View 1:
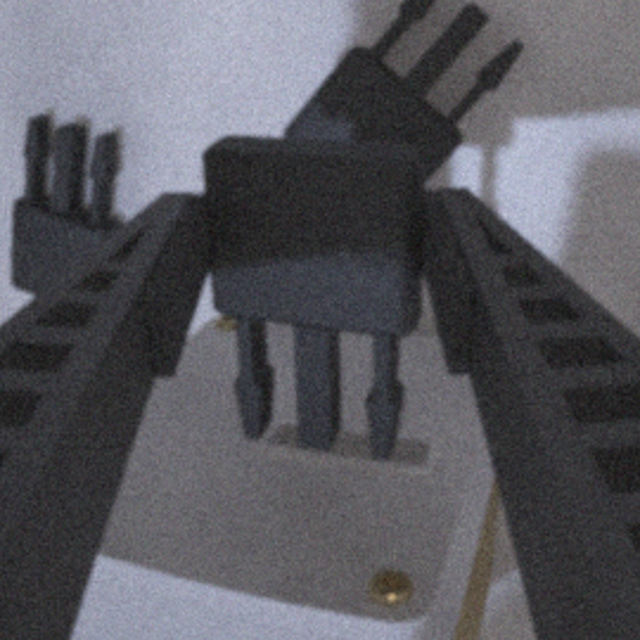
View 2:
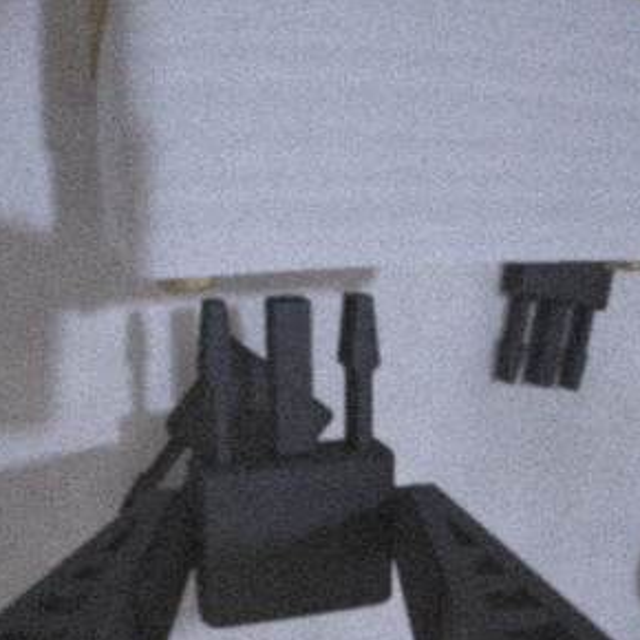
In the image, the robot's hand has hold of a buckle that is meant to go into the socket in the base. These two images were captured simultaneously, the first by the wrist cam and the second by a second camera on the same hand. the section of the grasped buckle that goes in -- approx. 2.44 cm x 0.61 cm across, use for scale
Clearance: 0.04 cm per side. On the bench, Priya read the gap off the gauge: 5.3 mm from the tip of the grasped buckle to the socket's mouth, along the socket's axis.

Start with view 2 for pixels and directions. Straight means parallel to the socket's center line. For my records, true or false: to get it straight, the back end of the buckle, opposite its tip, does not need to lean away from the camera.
False

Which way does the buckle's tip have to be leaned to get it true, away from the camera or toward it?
Toward

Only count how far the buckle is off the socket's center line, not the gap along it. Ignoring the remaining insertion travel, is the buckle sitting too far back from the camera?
No.

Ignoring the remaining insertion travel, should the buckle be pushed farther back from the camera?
Yes.

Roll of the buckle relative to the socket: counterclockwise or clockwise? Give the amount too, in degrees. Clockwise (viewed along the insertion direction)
counterclockwise, 1°

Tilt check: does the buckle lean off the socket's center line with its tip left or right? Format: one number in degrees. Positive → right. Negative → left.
0

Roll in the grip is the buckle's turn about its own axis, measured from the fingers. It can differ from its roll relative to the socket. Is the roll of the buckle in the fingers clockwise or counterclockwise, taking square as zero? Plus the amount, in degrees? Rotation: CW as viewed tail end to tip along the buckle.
clockwise, 16°

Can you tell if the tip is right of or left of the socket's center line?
right
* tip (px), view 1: (320, 438)
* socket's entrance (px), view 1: (349, 444)
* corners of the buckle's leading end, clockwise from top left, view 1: (257, 416), (397, 437), (388, 461), (243, 438)
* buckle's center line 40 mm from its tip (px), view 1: (313, 183)
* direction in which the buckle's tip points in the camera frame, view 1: [0.02, 0.97, 0.24]
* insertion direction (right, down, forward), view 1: [0.02, 0.98, 0.17]
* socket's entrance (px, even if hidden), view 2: (256, 252)
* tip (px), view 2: (287, 296)
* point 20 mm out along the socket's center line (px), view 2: (261, 391)
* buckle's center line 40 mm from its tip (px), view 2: (294, 577)
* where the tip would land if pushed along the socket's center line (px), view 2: (286, 256)
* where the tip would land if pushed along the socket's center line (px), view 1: (321, 467)
